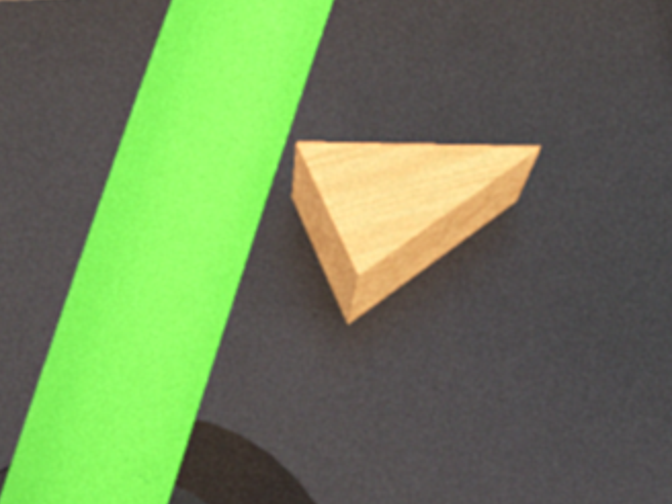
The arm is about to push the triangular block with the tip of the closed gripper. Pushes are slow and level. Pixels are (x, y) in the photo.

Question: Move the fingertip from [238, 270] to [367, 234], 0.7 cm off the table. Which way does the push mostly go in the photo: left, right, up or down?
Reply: right

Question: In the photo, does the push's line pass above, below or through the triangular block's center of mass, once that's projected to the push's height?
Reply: Through it

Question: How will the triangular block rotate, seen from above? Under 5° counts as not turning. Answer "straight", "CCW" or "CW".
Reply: straight
